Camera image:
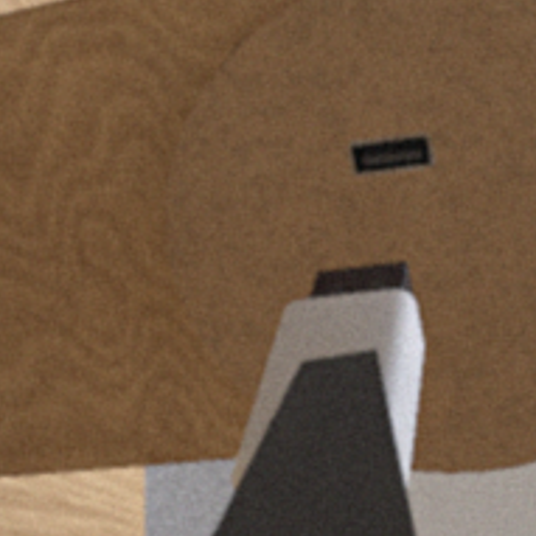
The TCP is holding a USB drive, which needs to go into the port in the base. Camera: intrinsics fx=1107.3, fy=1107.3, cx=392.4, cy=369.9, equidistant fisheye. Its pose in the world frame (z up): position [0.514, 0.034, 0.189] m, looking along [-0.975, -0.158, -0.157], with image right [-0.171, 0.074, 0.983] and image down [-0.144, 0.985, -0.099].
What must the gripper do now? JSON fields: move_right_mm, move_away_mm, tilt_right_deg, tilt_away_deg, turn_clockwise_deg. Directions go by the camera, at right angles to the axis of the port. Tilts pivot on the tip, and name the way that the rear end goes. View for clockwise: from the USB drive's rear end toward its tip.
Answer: {"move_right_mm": 0.1, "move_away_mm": -0.3, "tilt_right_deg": 0, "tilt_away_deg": 0, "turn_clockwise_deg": 0}
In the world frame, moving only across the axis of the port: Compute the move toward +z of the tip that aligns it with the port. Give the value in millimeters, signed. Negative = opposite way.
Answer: +0.2
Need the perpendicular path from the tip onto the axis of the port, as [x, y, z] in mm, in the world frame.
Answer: [0.2, -0.2, 0.2]
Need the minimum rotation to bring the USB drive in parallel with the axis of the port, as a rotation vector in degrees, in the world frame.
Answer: [0, 0, 0]
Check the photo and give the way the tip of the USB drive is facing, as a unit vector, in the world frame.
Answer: [-0.74, -0.67, 0.01]
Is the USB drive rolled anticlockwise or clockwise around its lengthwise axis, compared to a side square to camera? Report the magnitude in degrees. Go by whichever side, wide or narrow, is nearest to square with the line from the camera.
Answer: 21° anticlockwise
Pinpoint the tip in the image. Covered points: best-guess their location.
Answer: (364, 280)
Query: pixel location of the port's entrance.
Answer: (391, 154)
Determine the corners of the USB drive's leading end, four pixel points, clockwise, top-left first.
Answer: (316, 270), (407, 259), (413, 290), (323, 300)
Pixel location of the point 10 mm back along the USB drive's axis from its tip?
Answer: (356, 320)
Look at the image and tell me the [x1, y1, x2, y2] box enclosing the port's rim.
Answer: [349, 135, 432, 174]
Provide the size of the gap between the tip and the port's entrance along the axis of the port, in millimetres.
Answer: 41.7
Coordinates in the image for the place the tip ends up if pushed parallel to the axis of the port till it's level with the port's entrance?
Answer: (390, 156)
